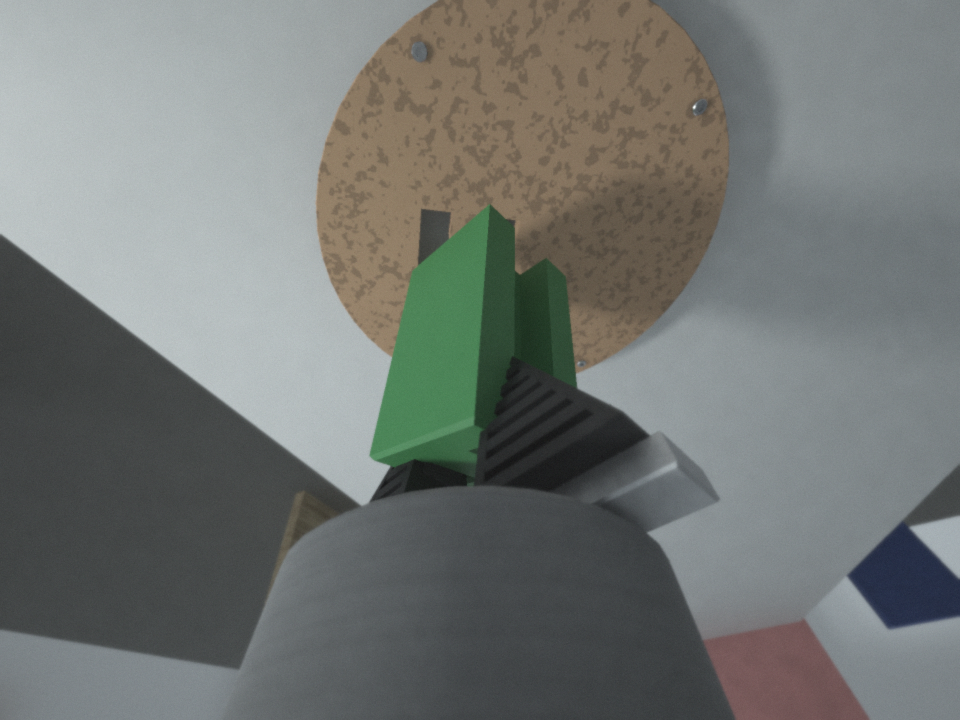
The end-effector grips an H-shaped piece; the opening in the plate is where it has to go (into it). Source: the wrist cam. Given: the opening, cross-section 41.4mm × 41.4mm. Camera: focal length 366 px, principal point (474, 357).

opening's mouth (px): (465, 261)
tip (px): (488, 271)
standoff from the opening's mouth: 26.7 mm
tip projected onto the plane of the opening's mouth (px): (480, 241)
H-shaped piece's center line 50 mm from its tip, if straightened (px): (511, 358)
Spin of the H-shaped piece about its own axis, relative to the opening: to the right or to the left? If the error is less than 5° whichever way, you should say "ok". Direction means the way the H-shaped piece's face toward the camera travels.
right
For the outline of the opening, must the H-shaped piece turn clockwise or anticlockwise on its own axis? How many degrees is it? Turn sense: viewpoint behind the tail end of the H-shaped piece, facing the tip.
anticlockwise, 35°
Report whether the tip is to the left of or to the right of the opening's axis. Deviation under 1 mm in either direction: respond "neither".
right
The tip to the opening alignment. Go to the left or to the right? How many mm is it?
left, 8.4 mm
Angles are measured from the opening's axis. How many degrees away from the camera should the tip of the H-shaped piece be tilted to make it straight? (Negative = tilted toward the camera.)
13°
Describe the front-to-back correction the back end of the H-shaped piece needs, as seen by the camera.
Leaning toward the camera
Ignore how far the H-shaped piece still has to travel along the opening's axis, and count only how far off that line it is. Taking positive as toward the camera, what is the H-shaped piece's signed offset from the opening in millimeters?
+7.5 mm
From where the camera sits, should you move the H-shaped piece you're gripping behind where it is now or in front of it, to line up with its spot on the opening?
Behind
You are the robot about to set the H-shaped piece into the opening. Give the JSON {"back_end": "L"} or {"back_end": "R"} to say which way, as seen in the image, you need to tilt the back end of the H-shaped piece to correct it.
{"back_end": "R"}
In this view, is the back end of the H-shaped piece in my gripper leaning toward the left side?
Yes
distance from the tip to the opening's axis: 11.3 mm
